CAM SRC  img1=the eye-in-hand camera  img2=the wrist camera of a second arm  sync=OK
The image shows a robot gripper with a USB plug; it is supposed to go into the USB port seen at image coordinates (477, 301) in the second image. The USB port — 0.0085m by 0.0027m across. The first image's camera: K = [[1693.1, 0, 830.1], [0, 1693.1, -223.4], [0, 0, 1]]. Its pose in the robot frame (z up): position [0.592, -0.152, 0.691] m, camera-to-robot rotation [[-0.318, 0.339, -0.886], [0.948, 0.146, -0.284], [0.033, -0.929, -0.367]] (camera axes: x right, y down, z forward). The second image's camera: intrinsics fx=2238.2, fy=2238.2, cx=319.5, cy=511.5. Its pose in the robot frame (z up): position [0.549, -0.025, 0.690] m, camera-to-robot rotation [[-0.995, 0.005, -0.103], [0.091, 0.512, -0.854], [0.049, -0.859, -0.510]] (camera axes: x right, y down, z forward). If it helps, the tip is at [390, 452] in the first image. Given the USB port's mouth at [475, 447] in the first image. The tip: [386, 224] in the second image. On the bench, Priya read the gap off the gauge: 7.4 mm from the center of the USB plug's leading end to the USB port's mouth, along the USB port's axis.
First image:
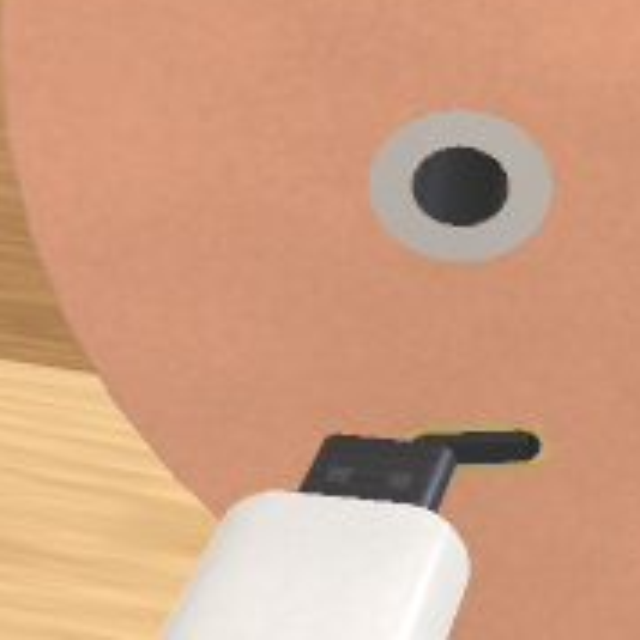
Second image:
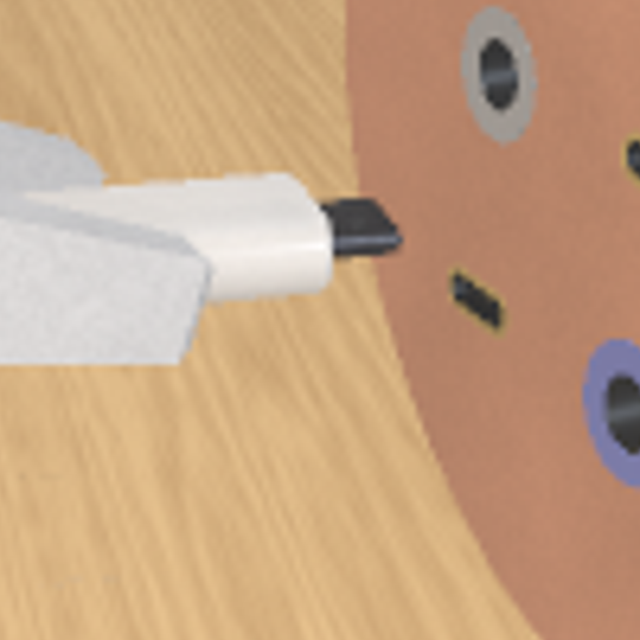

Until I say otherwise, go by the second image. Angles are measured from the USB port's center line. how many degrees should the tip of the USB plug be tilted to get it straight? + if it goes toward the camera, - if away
-9°

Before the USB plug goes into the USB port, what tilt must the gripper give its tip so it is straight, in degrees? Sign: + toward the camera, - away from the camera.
-9°

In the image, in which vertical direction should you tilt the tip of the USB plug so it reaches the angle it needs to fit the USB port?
Up

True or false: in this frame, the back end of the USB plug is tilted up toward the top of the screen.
True

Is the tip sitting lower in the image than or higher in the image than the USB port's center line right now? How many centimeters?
0.78 cm higher

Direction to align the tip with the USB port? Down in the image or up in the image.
Down

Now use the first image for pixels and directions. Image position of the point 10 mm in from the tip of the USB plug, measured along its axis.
[328, 586]

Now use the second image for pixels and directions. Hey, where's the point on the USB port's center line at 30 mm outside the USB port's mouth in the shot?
[163, 363]

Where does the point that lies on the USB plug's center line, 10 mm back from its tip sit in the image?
[273, 234]

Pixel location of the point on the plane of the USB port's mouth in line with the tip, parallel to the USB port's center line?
[459, 211]

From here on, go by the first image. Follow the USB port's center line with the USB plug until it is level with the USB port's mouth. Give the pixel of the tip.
[408, 367]

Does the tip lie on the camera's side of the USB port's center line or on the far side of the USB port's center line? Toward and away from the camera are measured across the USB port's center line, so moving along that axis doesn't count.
Camera's side

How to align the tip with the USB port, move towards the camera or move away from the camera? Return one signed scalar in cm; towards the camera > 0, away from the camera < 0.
-0.59
